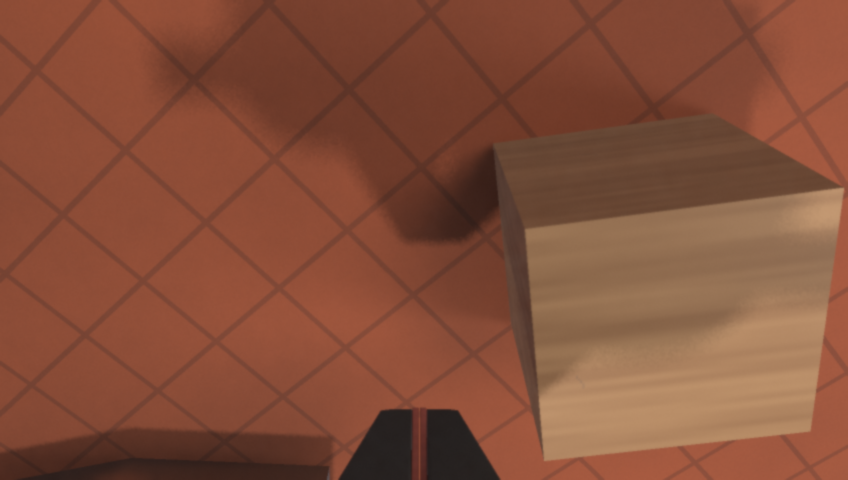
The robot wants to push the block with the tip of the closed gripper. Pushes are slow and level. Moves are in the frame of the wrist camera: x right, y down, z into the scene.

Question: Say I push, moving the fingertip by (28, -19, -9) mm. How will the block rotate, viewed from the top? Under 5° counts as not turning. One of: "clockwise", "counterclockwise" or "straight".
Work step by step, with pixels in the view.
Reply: The push goes from (419, 418) to (571, 328).
In the view, it goes mostly right.
The center of mass is at (635, 272). Projected to the push's height, it's at (667, 321).
The push's line passes above the center of mass.
Pushing right, above the center of mass, turns it clockwise.
Answer: clockwise
